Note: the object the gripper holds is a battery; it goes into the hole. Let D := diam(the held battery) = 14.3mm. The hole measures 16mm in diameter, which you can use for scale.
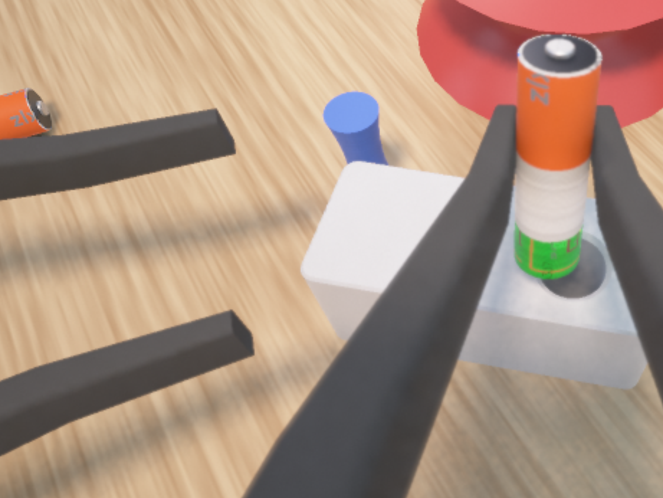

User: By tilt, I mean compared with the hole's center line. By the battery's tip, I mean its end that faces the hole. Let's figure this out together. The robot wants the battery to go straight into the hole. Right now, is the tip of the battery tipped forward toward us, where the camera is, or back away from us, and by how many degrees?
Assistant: Forward toward us, 15 degrees.
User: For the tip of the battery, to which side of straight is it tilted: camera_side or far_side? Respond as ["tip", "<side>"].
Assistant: ["tip", "camera_side"]
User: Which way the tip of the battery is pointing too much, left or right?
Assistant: It points too much to the right.
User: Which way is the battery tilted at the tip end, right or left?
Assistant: Right
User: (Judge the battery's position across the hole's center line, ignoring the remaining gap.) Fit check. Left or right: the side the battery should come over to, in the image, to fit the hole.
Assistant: Right
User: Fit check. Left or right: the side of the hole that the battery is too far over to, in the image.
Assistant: Left
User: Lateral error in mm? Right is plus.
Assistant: -6 mm
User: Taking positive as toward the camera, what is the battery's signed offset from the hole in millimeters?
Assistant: +3 mm
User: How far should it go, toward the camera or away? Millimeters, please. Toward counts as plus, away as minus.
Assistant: -3 mm
